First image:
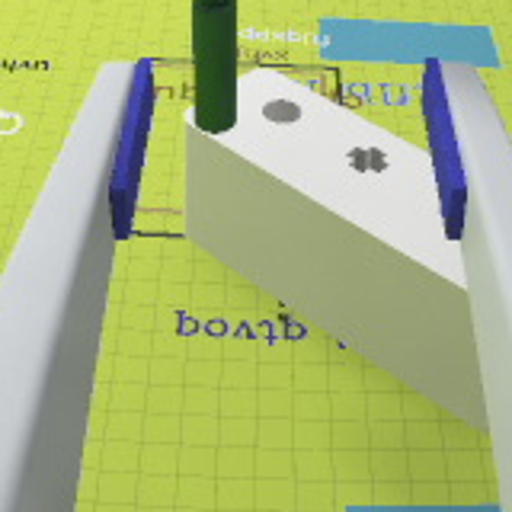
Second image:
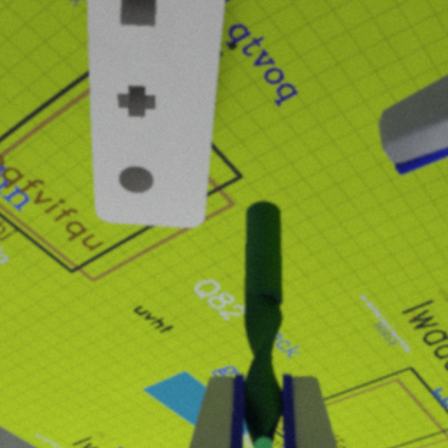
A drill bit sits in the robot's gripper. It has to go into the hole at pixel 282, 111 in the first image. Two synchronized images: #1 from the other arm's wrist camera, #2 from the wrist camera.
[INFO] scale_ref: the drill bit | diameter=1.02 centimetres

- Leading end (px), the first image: (215, 123)
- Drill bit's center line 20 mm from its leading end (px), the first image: (214, 54)
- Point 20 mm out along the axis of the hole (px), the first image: (286, 52)
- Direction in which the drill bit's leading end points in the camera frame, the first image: [-0.03, 0.84, 0.54]
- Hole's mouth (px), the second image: (136, 179)
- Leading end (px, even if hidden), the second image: (263, 211)
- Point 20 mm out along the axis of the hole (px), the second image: (128, 221)
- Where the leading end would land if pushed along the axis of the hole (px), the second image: (263, 162)
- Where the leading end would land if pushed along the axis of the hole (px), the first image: (213, 195)

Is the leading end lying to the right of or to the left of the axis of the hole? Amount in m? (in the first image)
Left, 0.017 m

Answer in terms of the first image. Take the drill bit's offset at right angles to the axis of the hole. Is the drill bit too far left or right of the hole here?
left

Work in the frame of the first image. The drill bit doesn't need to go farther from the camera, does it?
Yes, it does.

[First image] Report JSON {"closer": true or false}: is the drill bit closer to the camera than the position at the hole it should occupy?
{"closer": true}

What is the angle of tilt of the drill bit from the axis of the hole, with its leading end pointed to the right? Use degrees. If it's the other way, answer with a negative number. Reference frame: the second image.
0
